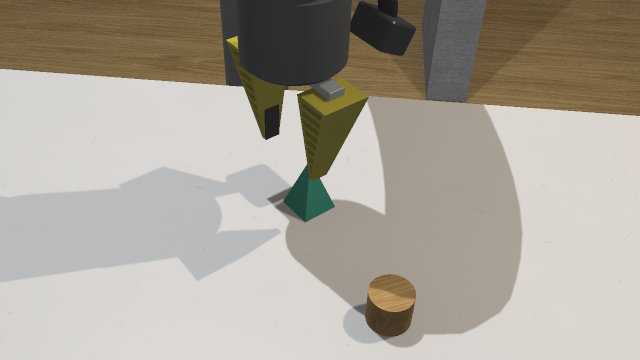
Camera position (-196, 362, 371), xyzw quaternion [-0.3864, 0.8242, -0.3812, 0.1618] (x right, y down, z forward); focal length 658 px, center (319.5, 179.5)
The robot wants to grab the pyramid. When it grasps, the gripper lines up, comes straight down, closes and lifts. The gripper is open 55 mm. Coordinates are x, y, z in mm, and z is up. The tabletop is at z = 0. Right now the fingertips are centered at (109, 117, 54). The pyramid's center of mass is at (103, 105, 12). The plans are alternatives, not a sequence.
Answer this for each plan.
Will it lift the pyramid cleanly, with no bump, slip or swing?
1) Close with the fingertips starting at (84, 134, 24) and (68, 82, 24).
No.
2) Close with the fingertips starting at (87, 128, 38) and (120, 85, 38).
Yes.
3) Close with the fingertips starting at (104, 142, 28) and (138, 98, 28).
No.
